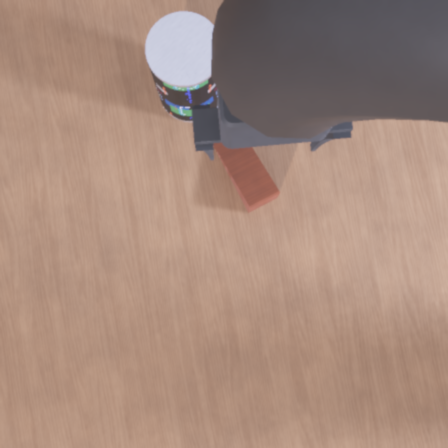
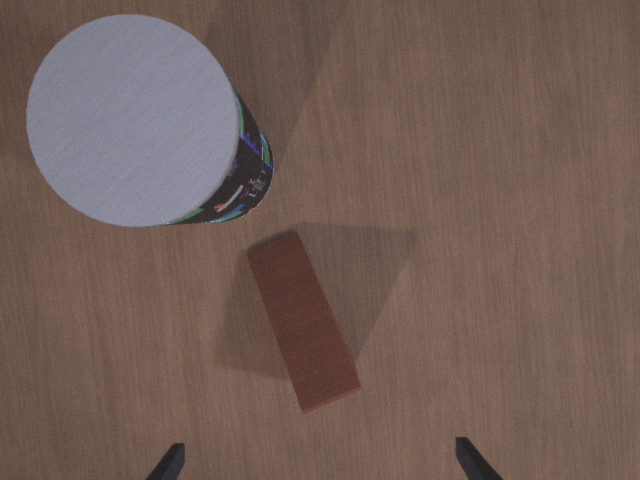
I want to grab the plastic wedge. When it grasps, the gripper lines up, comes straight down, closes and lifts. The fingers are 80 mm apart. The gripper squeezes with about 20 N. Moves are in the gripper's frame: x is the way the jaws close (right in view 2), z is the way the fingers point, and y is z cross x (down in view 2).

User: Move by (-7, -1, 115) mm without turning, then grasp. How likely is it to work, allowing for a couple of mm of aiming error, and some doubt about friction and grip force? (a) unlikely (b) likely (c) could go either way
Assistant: c

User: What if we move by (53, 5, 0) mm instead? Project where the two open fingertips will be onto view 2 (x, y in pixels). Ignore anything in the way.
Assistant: (365, 463) and (633, 457)

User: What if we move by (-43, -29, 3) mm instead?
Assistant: (38, 354) and (308, 349)

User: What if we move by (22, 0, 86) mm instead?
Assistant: (283, 356) and (445, 353)
